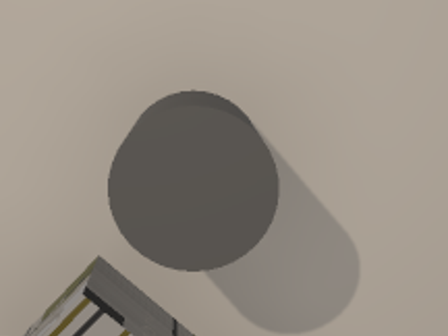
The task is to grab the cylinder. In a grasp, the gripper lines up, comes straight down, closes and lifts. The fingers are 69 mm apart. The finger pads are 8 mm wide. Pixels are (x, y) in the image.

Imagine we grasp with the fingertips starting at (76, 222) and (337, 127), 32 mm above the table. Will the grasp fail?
No.
